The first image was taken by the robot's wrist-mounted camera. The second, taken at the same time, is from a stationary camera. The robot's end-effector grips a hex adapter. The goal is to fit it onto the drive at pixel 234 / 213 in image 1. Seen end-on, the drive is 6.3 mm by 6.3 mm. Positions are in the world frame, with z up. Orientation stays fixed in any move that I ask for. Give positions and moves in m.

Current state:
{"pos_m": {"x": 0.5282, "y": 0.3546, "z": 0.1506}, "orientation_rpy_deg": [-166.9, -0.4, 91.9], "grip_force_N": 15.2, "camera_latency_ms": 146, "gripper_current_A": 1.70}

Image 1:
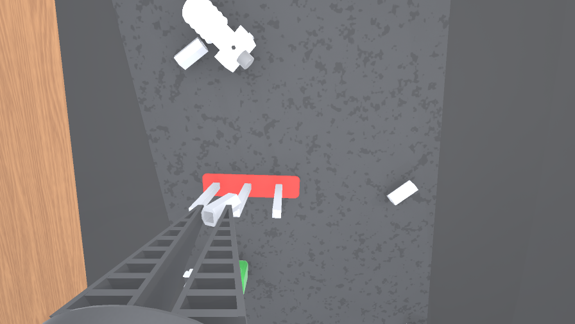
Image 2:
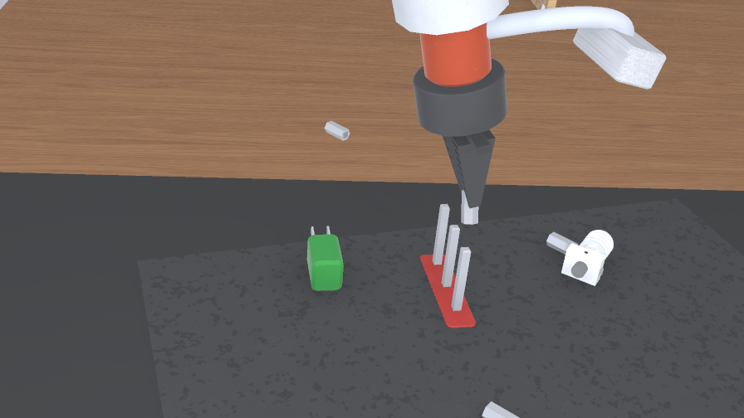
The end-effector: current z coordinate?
0.1506 m
